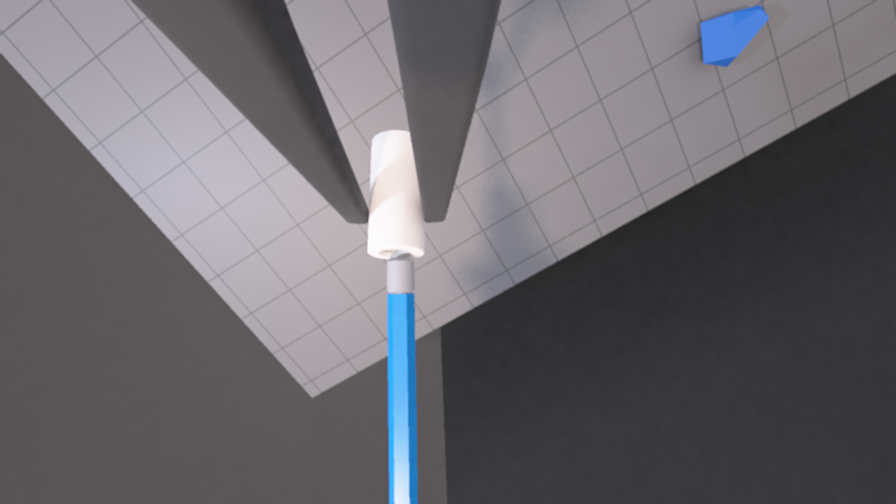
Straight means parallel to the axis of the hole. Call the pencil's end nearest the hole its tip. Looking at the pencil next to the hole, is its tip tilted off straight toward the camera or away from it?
Its tip is tilted off toward the camera.
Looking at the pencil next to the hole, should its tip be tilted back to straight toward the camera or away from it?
Its tip should be tilted back away from the camera.
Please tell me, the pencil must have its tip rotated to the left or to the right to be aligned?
To the right.
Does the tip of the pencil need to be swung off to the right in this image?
Yes.
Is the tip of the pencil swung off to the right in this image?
No.
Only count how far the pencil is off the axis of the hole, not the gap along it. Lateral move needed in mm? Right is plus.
-1.3 mm
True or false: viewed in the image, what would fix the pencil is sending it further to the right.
False
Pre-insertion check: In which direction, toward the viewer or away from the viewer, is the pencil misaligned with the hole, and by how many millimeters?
Away from the viewer, 2.9 mm
